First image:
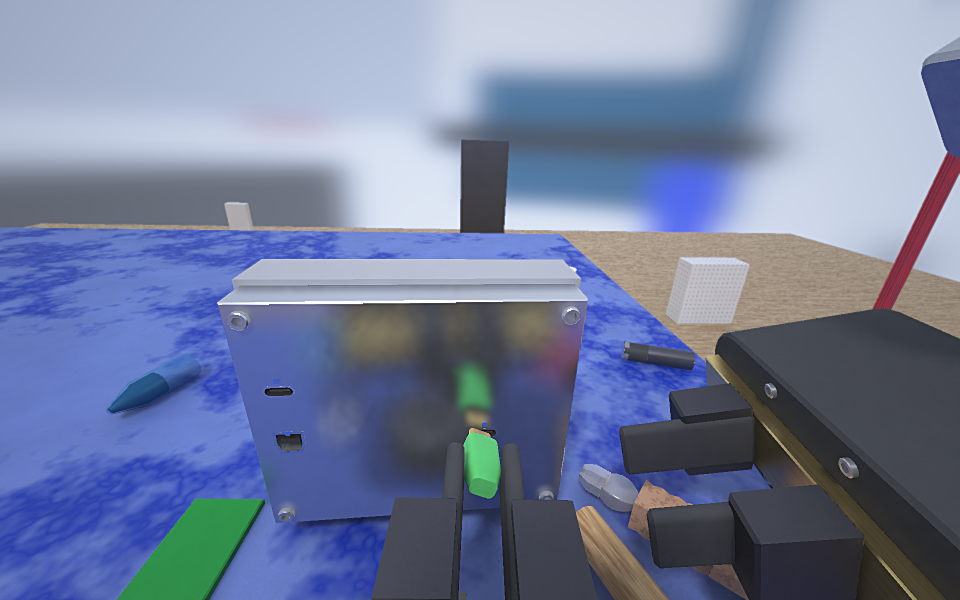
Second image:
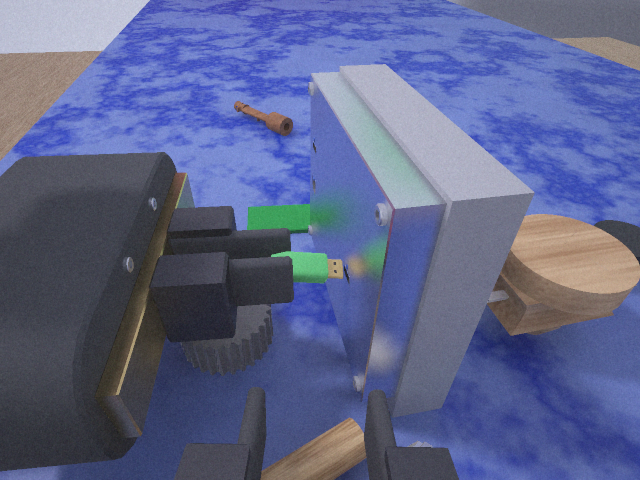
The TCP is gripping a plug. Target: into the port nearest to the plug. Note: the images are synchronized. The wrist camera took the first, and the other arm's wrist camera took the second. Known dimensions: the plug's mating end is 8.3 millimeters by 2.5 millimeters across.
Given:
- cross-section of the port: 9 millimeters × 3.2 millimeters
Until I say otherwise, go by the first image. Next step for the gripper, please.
Tilt the plug's tail end 11° to the far side, pivoting on its tip. Twist it 22° counterclockwise, as seen from its tail end. Shift the plug 1.6 mm right and 1.9 mm to the far side. Then guide it straight in.

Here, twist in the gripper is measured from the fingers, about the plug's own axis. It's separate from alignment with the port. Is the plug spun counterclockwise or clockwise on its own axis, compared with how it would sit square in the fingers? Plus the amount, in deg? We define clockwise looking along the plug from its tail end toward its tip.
21° clockwise
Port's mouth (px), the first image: (484, 433)
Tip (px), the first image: (479, 433)
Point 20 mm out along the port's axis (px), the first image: (490, 476)
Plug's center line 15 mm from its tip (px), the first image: (481, 458)
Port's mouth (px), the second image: (346, 274)
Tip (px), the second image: (342, 269)
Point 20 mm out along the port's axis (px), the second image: (297, 281)
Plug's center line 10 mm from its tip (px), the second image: (318, 268)
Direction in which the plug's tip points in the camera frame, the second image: [0.97, 0.06, 0.23]
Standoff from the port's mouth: 1.5 mm
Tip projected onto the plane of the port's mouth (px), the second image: (345, 268)
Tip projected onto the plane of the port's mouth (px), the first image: (479, 430)
